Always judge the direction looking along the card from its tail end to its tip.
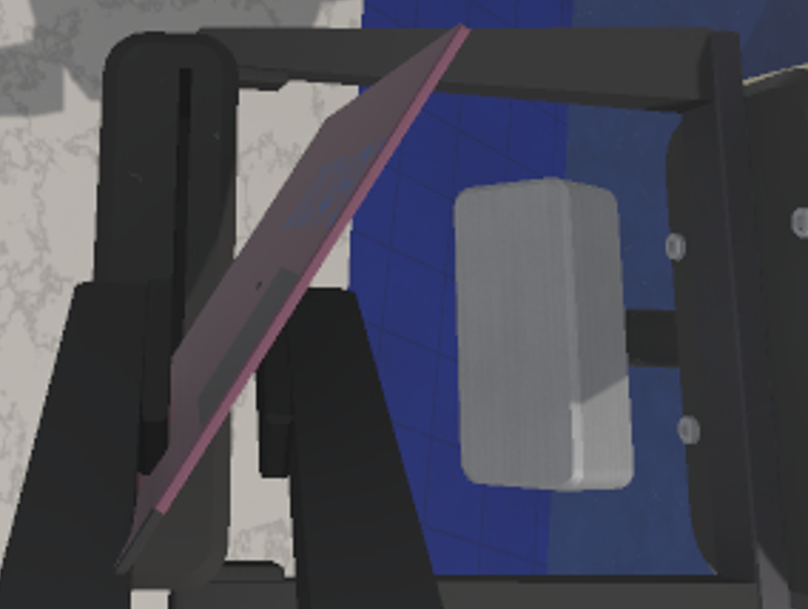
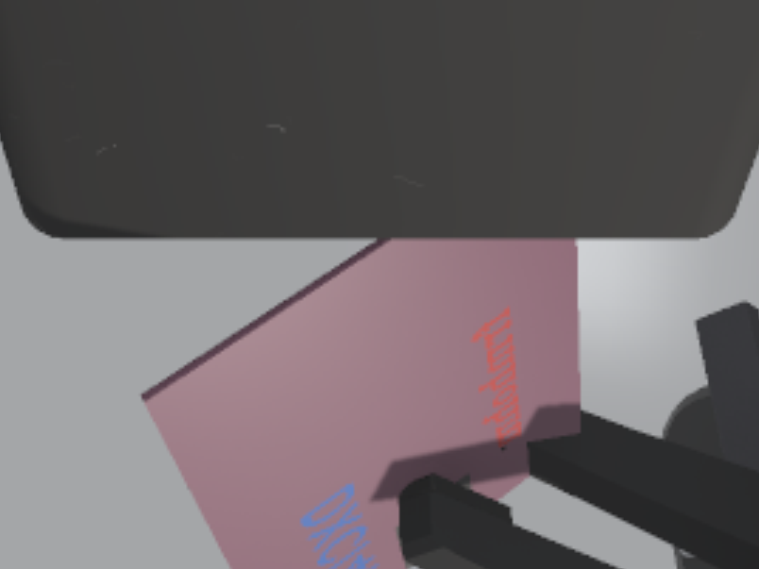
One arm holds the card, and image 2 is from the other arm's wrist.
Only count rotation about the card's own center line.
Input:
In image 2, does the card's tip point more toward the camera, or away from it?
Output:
toward

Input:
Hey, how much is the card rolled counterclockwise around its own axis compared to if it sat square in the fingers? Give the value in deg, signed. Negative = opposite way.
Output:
-31.7
